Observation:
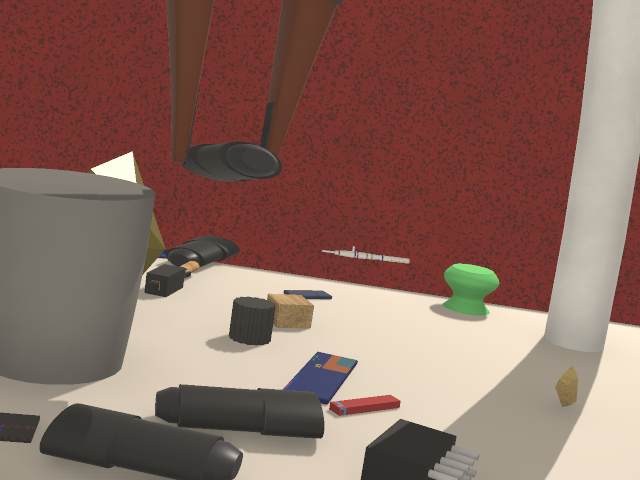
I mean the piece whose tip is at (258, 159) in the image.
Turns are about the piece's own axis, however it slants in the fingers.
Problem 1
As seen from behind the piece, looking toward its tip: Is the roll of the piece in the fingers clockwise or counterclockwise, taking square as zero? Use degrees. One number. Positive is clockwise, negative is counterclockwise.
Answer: -5
